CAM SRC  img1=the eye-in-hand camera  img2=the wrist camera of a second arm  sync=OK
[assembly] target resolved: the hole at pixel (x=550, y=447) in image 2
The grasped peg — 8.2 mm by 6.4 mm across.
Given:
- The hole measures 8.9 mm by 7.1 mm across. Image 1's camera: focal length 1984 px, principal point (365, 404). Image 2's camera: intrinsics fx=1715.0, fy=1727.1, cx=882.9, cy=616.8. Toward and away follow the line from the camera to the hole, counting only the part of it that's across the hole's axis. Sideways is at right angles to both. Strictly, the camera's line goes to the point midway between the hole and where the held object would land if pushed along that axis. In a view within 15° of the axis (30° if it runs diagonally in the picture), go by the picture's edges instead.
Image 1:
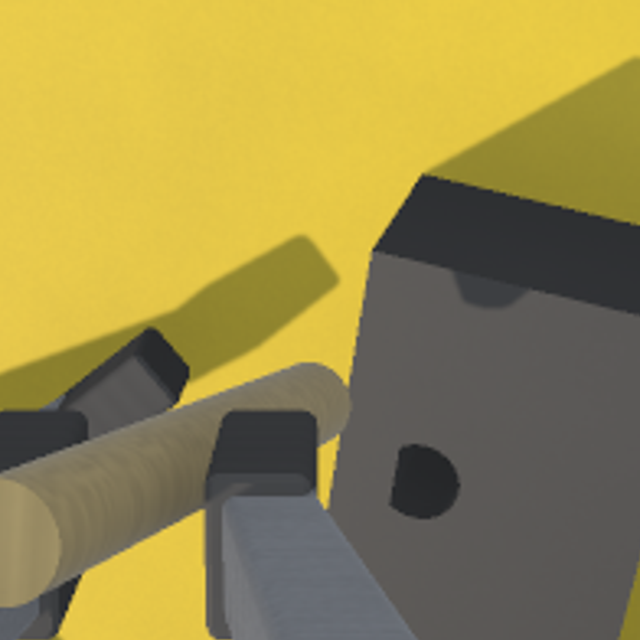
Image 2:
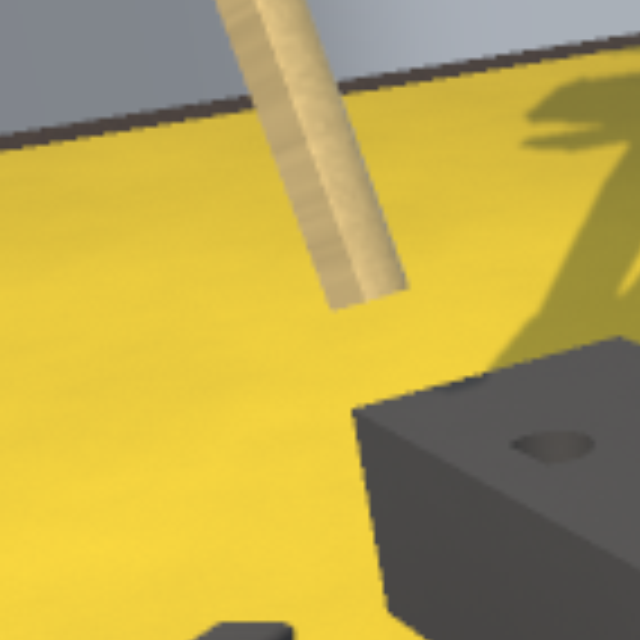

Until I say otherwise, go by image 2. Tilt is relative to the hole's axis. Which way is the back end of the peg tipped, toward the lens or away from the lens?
Away from the lens

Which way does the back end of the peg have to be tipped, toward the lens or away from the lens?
Toward the lens

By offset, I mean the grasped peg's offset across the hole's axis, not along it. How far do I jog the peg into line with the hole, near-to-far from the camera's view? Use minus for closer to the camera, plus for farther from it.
-7.6 mm

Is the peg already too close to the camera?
No

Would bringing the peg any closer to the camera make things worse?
No

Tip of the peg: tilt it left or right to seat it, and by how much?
Left by 11°

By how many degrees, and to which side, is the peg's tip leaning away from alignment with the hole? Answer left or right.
11 degrees, right

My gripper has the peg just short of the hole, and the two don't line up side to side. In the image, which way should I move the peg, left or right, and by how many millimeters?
Right, 15.1 mm

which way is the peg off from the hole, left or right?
left

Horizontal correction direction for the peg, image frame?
right
